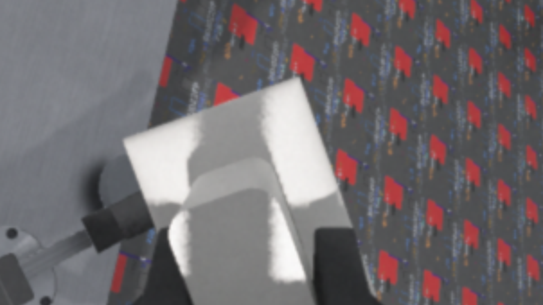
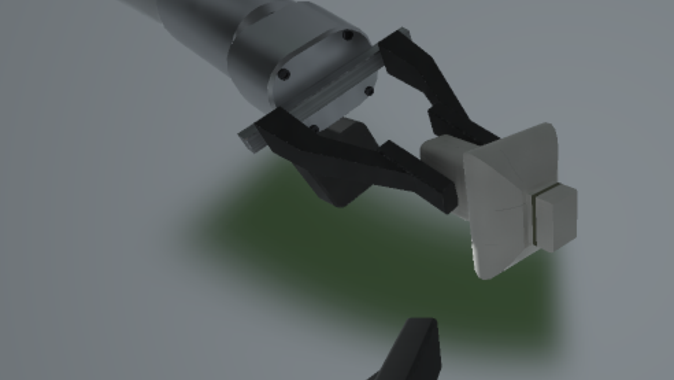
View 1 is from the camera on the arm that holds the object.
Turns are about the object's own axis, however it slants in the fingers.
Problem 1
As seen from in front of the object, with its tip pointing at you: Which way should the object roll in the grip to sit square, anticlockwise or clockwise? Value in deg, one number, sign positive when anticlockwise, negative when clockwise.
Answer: +20
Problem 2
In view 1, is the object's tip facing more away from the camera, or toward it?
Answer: away
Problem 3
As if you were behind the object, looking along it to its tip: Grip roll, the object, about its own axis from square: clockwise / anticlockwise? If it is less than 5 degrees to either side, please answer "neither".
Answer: anticlockwise
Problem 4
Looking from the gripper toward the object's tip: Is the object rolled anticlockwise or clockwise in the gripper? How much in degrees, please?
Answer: 20 degrees anticlockwise
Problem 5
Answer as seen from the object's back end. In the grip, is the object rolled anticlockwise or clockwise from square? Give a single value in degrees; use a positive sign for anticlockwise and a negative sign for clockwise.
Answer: +20
